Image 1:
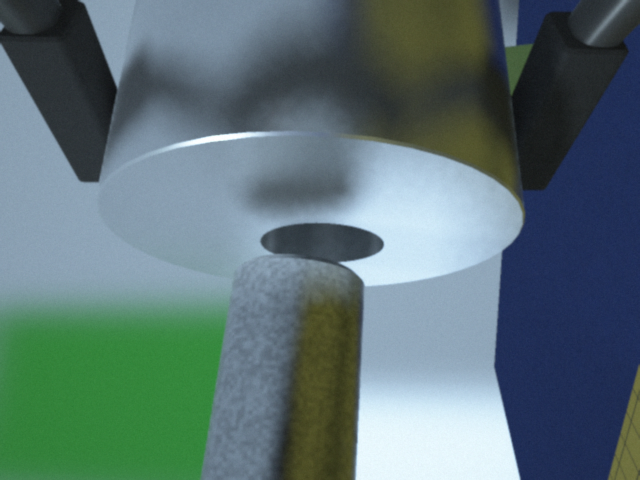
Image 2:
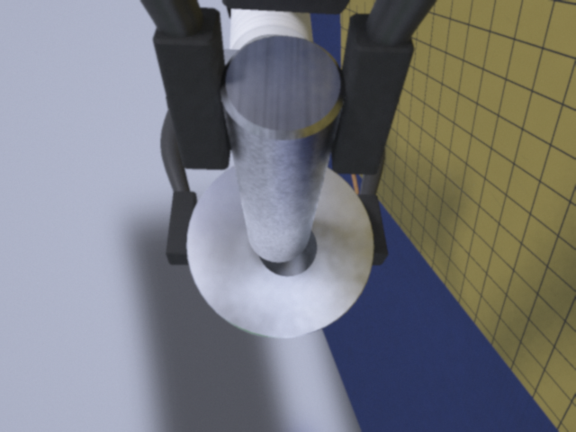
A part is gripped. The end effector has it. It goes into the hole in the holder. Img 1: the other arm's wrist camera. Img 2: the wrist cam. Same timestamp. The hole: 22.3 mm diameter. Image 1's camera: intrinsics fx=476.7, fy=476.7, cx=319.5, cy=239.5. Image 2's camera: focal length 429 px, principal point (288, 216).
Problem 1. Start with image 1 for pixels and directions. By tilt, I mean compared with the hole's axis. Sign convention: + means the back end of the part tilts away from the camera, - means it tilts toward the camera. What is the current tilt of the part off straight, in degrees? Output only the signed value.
-4.5
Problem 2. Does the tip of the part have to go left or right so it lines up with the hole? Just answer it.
Right
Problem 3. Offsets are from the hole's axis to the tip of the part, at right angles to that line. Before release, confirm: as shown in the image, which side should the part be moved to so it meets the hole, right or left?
Right
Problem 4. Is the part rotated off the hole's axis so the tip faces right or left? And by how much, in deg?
Right, 3.1 deg
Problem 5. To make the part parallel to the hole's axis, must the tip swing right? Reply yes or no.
No
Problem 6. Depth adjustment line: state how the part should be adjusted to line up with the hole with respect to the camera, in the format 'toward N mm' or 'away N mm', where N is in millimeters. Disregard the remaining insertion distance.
away 3.5 mm
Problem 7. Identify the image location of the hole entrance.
(322, 245)
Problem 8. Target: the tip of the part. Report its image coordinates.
(300, 276)
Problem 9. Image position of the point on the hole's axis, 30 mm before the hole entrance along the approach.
(316, 422)
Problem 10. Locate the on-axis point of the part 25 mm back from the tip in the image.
(283, 435)
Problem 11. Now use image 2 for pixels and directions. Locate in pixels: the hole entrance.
(287, 246)
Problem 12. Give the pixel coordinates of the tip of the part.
(278, 233)
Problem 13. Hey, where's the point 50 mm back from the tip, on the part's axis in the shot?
(280, 171)
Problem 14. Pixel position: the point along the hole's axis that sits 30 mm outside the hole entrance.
(295, 226)
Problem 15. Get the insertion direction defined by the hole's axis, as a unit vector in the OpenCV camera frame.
[-0.08, 0.27, 0.96]
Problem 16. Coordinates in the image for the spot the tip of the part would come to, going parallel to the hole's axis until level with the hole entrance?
(277, 237)
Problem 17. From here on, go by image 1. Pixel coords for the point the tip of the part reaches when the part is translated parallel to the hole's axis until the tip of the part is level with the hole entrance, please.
(301, 238)
